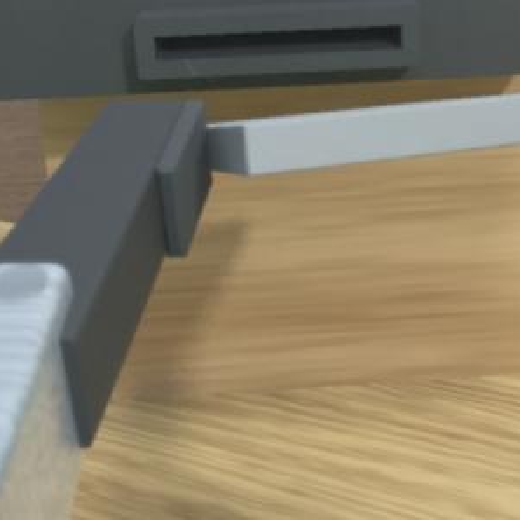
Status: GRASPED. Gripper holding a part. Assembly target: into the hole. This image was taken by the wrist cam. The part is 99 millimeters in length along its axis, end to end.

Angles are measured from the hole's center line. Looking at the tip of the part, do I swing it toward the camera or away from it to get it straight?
Toward
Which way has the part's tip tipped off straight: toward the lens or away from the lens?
Away from the lens, by 22°.
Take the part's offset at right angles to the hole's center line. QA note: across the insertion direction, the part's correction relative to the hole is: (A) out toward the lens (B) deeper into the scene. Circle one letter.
A
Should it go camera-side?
Yes.
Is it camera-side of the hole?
No.
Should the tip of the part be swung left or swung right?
It should be swung right.
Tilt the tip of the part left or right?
Right
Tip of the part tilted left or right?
Left
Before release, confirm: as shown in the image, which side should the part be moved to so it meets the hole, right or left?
Left
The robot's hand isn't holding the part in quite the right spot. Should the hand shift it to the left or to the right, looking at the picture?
It should shift it to the left.
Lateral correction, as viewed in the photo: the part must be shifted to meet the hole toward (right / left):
Left
